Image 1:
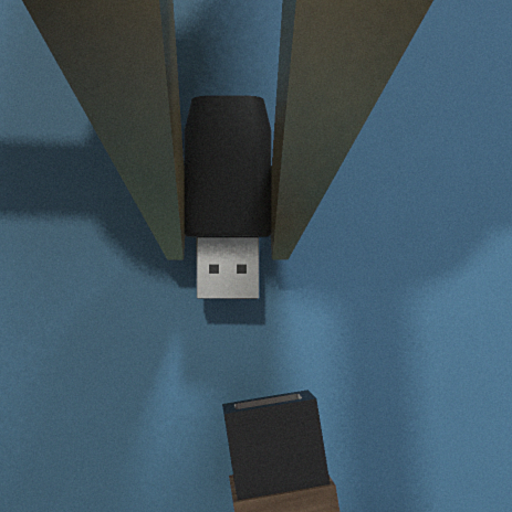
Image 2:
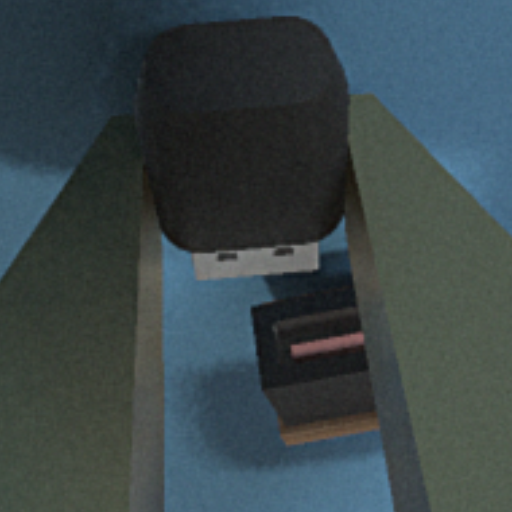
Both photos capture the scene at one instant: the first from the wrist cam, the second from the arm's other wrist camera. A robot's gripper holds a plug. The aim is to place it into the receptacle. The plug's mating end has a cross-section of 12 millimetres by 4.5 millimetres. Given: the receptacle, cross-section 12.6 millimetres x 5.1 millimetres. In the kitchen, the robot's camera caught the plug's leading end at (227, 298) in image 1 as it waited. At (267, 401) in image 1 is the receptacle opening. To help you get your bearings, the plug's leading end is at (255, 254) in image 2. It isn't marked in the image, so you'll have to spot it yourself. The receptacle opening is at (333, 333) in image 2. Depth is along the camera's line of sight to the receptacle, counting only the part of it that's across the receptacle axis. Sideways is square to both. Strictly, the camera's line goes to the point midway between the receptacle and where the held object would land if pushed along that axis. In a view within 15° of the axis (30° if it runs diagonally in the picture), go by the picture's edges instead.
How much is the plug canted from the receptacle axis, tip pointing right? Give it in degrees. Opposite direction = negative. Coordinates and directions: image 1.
-8.8
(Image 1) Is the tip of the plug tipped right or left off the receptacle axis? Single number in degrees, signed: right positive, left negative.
-8.8
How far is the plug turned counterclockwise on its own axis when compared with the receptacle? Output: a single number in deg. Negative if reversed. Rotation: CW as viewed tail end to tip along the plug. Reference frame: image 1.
-2.7
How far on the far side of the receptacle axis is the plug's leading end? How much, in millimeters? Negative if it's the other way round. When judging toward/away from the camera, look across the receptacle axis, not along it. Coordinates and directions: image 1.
2.2
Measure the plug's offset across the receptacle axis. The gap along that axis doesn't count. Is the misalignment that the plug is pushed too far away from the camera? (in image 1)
Yes
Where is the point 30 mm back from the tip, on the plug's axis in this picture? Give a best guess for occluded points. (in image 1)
(227, 145)
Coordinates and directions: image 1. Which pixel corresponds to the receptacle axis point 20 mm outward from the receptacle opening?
(251, 297)
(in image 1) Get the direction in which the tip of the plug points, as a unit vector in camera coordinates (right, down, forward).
[0.00, 1.00, -0.03]
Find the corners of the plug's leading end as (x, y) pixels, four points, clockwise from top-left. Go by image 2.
(192, 238), (314, 227), (319, 270), (195, 281)
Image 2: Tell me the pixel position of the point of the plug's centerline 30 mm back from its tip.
(243, 116)
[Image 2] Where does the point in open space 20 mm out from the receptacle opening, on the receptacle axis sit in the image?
(303, 270)
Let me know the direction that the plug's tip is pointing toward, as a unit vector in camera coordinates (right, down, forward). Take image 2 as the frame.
[0.01, 0.38, 0.93]
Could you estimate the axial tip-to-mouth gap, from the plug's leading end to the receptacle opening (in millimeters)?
20.3 mm
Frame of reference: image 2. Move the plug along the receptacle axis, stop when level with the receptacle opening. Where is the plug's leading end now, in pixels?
(290, 320)
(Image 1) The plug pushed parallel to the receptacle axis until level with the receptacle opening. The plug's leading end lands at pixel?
(243, 402)
